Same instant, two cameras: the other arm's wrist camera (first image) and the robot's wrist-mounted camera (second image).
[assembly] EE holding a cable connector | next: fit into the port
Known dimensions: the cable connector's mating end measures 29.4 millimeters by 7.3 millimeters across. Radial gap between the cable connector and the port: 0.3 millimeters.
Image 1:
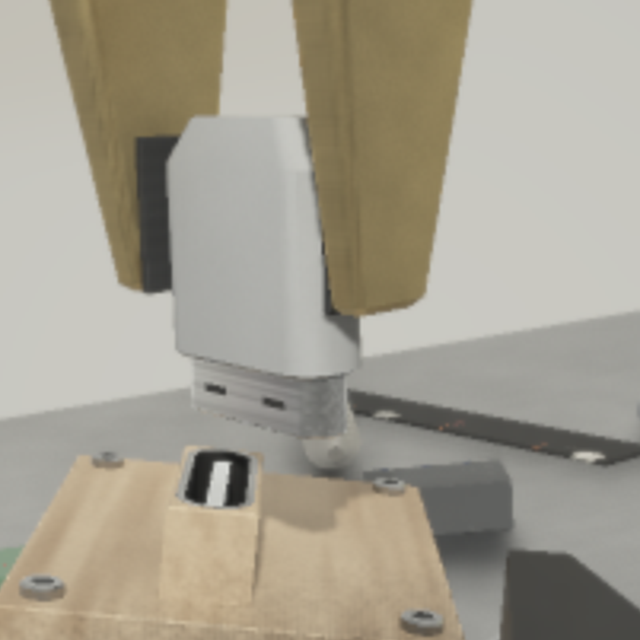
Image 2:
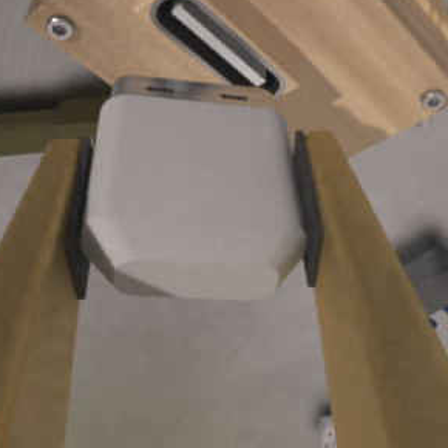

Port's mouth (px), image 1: (219, 476)
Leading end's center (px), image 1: (266, 419)
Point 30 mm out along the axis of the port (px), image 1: (239, 256)
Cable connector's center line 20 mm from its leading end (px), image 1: (261, 271)
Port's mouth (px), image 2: (221, 51)
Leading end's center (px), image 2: (194, 96)
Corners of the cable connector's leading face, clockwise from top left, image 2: (113, 71), (276, 89), (268, 119), (111, 104)
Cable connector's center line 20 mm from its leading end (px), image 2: (195, 175)
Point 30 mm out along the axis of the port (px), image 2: (212, 176)
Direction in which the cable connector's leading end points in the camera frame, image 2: [-0.09, -0.64, 0.76]
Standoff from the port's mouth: 8.7 mm
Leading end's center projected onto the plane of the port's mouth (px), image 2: (197, 65)
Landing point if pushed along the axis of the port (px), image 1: (260, 481)
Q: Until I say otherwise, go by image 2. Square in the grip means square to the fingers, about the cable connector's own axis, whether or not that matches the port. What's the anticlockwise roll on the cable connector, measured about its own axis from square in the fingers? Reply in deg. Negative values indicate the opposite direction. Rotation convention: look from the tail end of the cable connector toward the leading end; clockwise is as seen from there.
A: -9
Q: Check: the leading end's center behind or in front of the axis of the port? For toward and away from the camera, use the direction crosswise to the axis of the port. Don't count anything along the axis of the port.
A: Behind
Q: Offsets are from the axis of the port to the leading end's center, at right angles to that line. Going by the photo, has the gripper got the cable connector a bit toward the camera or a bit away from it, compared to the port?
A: A bit away from the camera, 3.9 mm.
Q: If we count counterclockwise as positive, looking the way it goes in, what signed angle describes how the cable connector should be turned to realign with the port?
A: -38°
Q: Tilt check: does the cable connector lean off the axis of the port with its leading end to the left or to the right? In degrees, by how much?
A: Left, 5 degrees
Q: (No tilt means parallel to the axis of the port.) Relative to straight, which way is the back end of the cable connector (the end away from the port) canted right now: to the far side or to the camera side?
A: Camera side
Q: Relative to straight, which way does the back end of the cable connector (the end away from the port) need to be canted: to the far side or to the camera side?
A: Far side
